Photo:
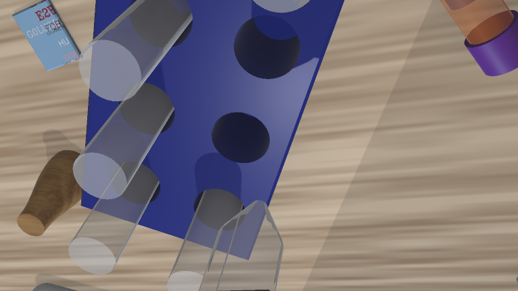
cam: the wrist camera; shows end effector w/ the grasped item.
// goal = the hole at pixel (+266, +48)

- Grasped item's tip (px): (259, 206)
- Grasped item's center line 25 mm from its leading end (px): (241, 275)
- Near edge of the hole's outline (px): (275, 16)
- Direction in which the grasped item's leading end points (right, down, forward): [0.23, -0.57, 0.79]
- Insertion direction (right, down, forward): [0.23, -0.57, 0.79]
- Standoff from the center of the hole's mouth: 43.1 mm
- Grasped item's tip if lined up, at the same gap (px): (239, 118)
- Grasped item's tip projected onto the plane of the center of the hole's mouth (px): (280, 124)
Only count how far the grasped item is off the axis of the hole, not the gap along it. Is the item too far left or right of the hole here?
right
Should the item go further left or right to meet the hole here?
left
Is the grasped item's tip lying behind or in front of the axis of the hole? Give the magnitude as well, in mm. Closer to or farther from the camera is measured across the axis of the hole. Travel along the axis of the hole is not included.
Behind, 23.9 mm
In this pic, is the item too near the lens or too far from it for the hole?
Too far
